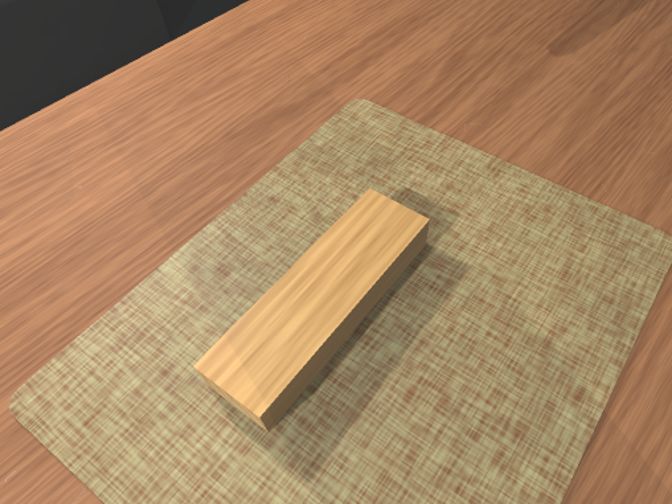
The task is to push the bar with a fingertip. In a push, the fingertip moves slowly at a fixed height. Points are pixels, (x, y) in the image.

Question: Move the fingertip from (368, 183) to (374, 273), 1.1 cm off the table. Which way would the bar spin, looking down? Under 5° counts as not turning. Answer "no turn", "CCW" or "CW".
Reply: CW
